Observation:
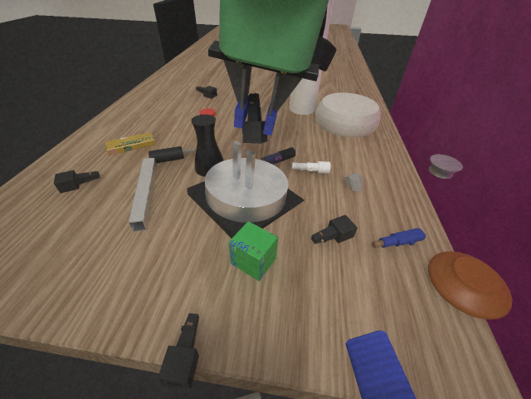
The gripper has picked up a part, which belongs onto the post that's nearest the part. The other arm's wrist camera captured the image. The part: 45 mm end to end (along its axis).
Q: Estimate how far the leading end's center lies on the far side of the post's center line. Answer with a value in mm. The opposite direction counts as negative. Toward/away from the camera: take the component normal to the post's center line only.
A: 2.6

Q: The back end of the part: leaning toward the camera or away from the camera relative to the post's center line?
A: away

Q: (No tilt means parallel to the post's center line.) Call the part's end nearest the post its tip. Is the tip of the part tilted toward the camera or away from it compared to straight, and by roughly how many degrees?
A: Toward the camera, 20.3°

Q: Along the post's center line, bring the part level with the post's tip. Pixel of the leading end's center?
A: [254, 151]

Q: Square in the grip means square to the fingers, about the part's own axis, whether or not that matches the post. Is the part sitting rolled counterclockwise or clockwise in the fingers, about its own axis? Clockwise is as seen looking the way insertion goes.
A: clockwise

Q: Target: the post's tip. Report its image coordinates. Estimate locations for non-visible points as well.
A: [251, 152]

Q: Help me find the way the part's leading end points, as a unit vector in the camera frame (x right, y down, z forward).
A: [0.02, 0.95, 0.32]

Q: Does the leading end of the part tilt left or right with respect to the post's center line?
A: right

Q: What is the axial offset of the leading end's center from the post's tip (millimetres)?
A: 10.0 mm

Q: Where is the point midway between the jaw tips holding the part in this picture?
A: [255, 123]

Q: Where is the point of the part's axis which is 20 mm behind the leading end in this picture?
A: [254, 121]

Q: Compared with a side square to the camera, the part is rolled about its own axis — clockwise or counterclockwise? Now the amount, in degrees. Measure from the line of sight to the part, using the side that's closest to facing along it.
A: clockwise, 26.2°

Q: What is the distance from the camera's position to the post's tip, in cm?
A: 26.7 cm

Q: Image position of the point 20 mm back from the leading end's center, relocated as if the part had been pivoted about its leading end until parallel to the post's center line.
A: [256, 122]

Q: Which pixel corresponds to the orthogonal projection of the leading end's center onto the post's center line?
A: [251, 143]

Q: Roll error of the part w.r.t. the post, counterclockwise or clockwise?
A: counterclockwise

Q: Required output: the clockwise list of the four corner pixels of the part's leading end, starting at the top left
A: [242, 142], [249, 140], [267, 141], [261, 143]

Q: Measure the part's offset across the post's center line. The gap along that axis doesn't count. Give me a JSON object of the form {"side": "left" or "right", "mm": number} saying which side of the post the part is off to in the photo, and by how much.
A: {"side": "right", "mm": 3.2}
